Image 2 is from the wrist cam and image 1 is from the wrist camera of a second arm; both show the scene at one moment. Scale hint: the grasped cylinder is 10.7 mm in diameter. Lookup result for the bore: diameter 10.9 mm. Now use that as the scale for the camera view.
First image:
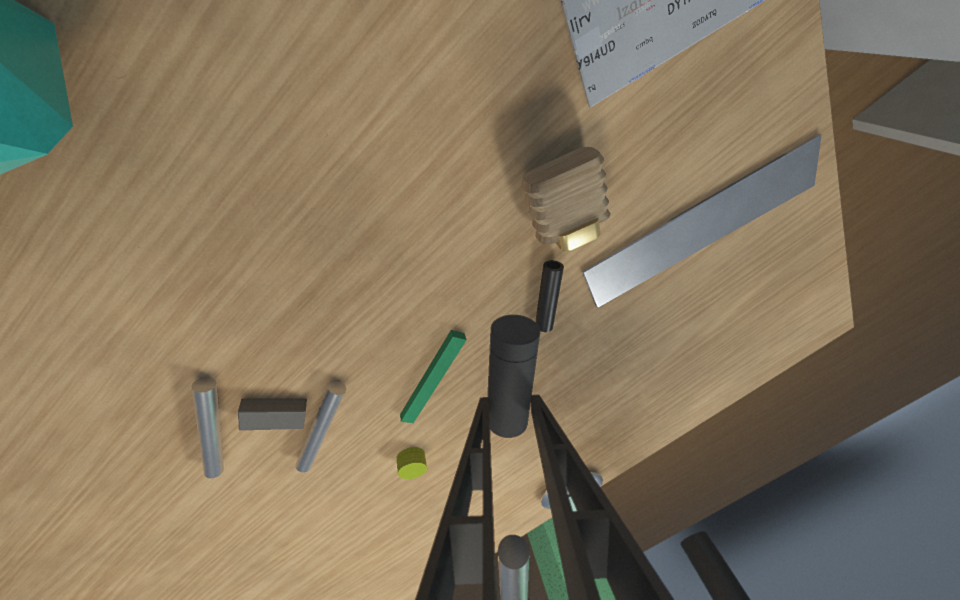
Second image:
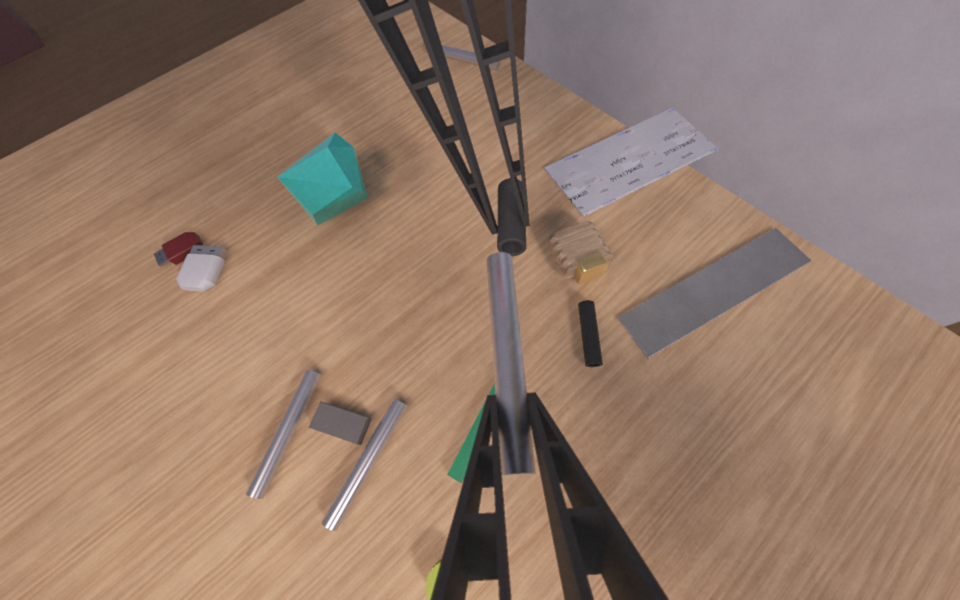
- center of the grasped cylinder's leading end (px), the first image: (513, 551)
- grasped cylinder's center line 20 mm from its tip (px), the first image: (513, 576)
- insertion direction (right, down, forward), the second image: [0.03, -0.88, 0.48]
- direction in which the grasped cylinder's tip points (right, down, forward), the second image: [-0.05, -0.88, 0.48]
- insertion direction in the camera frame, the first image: [0.02, -0.84, -0.54]
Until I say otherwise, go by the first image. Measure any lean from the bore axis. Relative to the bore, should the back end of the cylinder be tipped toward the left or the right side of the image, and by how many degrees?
Toward the left side, 4 degrees
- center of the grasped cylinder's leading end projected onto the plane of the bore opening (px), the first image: (520, 505)
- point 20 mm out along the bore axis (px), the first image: (503, 455)
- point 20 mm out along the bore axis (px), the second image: (512, 281)
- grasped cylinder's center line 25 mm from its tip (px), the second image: (504, 314)
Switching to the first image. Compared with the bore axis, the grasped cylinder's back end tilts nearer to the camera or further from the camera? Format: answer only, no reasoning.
further
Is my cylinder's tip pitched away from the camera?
No.
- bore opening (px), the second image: (511, 248)
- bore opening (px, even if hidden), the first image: (506, 421)
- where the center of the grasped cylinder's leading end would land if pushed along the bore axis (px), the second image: (499, 207)
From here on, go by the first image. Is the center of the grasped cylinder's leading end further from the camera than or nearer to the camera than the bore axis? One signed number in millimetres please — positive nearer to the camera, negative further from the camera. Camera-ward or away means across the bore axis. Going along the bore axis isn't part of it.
30.0
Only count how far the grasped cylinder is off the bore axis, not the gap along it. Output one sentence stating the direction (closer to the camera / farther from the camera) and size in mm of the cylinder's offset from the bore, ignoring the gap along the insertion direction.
The cylinder is 30.0 mm closer to the camera.
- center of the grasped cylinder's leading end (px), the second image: (499, 259)
